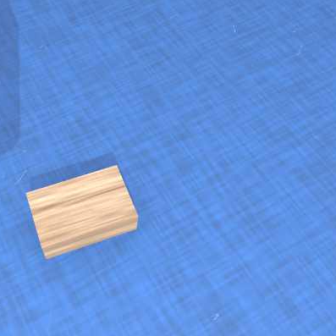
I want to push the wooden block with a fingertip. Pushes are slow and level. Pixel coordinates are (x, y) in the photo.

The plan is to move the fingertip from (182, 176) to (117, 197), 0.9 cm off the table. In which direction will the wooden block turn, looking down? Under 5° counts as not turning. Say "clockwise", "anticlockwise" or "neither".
neither

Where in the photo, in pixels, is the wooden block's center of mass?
(82, 211)

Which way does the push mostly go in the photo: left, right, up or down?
left
